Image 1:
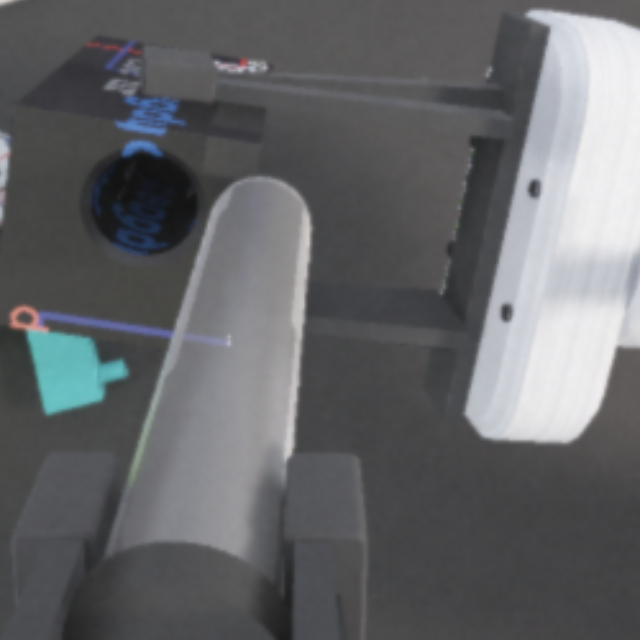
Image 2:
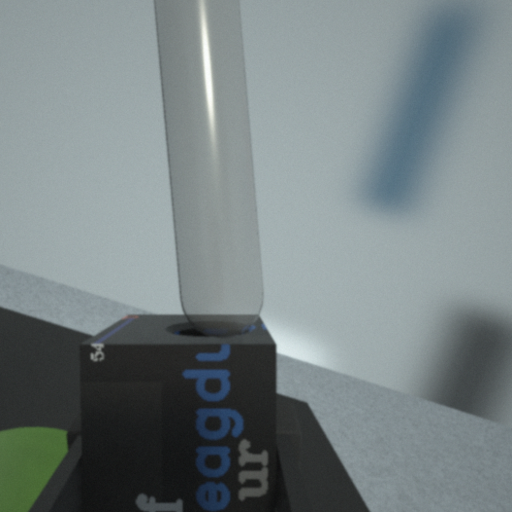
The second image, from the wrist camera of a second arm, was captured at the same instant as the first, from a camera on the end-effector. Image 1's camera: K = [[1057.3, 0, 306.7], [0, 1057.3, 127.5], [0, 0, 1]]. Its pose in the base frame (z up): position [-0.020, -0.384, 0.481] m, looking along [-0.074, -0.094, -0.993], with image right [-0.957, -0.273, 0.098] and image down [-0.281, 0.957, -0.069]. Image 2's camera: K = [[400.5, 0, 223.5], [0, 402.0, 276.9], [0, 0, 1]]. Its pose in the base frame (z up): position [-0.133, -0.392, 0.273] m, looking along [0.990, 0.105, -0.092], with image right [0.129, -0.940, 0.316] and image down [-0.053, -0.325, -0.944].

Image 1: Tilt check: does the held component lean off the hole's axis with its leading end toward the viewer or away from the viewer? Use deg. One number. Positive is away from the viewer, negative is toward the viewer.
-5
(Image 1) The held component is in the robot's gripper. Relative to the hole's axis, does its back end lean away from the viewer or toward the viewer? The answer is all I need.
Away
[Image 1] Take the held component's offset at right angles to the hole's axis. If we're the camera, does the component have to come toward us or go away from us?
away from us
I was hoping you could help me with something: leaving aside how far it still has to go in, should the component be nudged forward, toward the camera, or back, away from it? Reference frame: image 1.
back
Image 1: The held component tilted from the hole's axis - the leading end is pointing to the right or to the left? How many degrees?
1° right
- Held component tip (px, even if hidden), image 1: (263, 208)
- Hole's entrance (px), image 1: (143, 207)
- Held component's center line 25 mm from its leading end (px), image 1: (254, 257)
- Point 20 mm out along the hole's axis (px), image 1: (128, 238)
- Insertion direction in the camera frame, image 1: [-0.01, -0.24, 0.97]
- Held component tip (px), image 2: (225, 336)
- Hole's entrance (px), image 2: (209, 328)
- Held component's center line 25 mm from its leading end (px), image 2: (217, 237)
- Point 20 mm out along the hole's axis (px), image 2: (209, 265)
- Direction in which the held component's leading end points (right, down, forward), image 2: [0.09, 1.00, 0.03]
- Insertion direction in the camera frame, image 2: [0.00, 1.00, 0.05]
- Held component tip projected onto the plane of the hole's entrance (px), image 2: (225, 346)
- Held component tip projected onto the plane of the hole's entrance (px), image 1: (264, 204)
